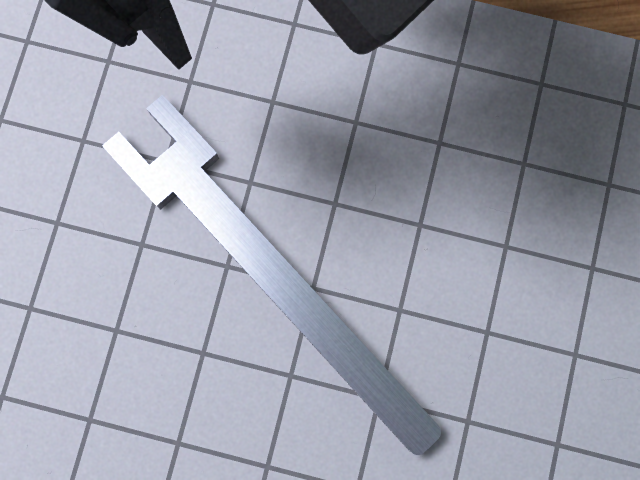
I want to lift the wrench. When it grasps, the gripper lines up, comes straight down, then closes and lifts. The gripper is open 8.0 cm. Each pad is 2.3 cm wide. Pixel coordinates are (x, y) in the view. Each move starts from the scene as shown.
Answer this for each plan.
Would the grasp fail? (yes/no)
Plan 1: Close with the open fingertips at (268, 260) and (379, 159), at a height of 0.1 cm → yes
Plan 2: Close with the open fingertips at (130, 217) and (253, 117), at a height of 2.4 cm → yes
